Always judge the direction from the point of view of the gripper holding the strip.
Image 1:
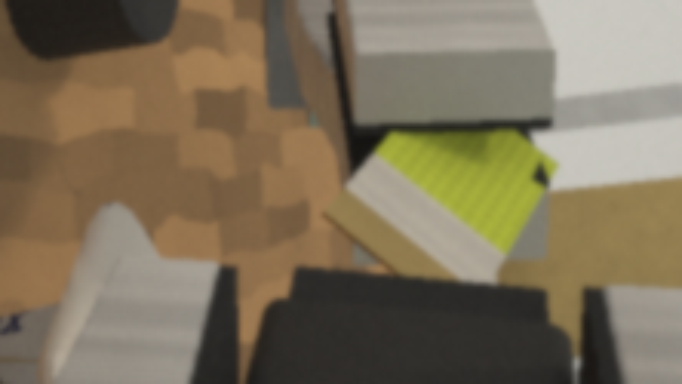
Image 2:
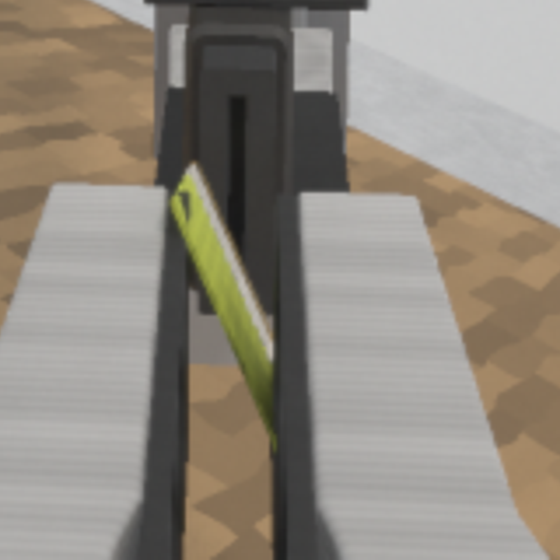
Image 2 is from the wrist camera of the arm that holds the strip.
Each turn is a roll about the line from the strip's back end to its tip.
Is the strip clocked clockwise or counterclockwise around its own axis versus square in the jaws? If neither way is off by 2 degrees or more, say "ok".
counterclockwise
